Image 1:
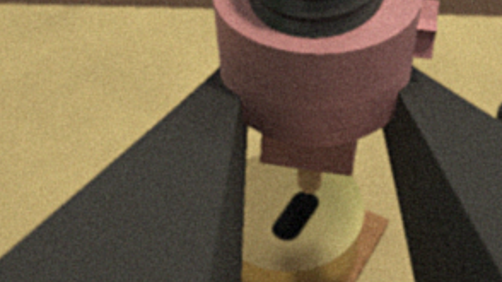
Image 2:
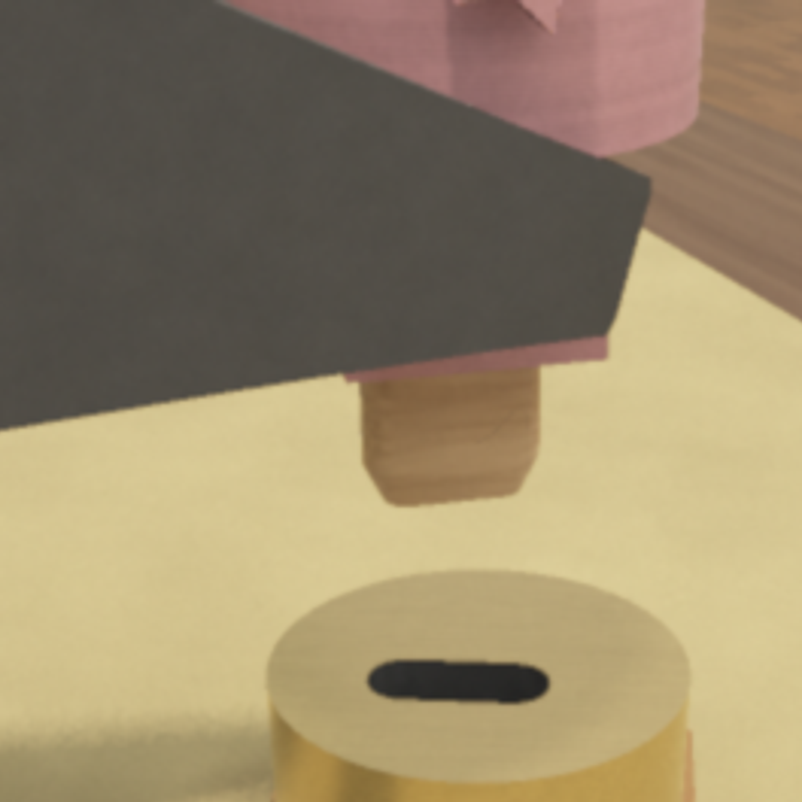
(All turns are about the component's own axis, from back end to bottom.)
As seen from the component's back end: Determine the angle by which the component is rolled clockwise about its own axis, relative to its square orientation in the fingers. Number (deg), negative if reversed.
13
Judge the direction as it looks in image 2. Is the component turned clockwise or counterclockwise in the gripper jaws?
clockwise
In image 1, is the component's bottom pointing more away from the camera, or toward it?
away
